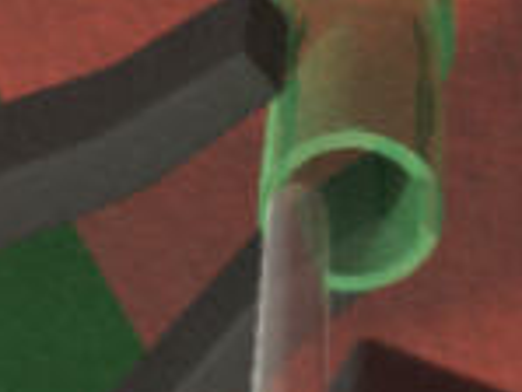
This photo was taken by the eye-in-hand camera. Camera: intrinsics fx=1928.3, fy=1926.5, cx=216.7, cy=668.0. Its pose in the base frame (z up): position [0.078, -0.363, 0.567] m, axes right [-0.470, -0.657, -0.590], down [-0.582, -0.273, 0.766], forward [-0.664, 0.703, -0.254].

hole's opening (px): [350, 213]
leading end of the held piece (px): [297, 209]
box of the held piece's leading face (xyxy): [267, 183, 326, 235]
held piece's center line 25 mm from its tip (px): [292, 359]
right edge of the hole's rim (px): [425, 218]
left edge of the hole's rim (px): [275, 209]
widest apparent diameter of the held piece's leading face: 59 px
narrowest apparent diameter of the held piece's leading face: 51 px
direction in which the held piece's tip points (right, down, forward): [0.05, -0.72, 0.70]
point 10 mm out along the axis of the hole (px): [347, 270]
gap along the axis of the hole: 1.7 mm
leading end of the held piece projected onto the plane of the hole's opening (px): [297, 200]
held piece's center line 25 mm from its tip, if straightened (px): [283, 361]

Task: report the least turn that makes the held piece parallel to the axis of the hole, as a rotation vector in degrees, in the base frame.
[-2, 0, 0]

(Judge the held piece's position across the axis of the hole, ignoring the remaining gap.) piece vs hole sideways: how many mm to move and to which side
5.4 mm, right

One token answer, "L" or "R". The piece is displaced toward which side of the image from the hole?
L

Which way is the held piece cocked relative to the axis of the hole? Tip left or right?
left

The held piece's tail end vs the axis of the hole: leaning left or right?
right

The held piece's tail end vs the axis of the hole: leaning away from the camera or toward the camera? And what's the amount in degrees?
toward, 1 degree

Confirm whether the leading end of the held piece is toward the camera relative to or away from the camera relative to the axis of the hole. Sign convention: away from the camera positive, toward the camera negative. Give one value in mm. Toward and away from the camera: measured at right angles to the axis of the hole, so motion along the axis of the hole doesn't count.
-1.2

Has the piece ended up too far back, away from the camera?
No

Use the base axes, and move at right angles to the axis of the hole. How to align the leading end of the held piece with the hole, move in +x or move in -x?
-x

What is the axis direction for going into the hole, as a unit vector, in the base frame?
[-0.07, 0.63, -0.77]
